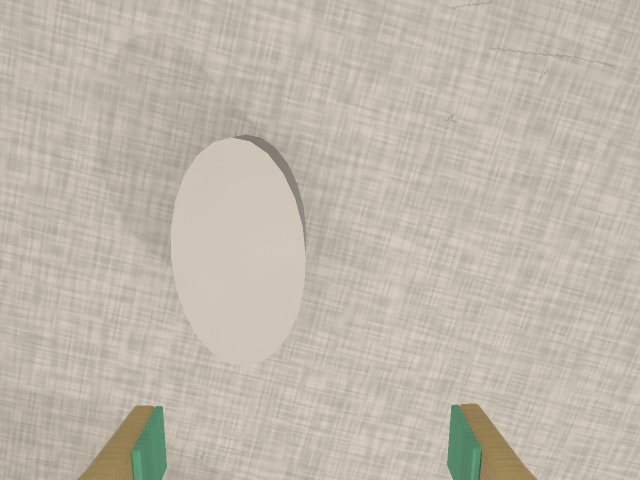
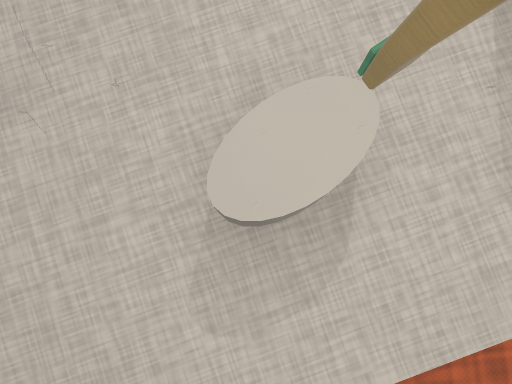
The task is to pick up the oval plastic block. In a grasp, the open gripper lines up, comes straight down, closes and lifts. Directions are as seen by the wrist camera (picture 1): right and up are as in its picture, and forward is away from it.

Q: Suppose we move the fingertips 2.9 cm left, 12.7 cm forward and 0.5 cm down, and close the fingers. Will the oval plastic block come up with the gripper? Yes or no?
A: No

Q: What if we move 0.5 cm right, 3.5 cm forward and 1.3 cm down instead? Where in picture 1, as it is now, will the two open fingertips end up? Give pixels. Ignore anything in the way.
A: (218, 434) and (435, 433)

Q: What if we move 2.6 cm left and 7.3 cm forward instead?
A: (156, 359) and (329, 359)

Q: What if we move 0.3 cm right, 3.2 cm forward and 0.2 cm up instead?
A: (211, 385) and (432, 384)

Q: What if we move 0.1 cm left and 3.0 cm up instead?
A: (162, 304) and (445, 304)

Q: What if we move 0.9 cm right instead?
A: (207, 436) and (490, 434)

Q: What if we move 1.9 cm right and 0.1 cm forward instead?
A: (249, 434) and (529, 432)
